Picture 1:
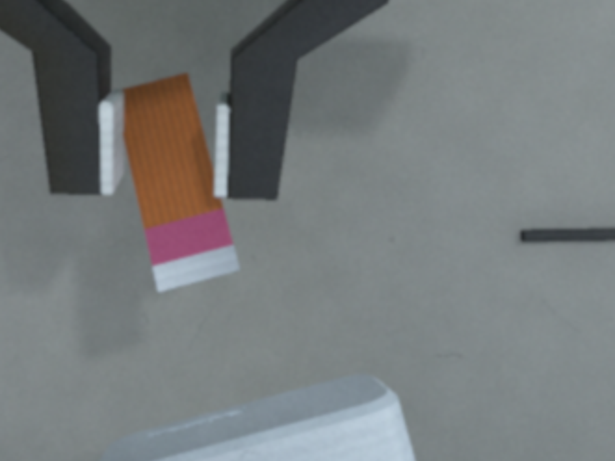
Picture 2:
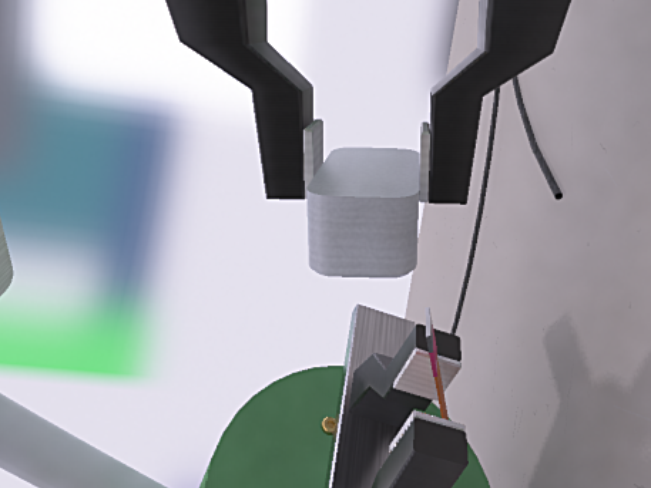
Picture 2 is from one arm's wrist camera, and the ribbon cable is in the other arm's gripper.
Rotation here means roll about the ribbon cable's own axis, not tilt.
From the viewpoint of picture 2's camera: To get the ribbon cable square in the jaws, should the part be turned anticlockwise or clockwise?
Clockwise
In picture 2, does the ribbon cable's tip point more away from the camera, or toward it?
Toward
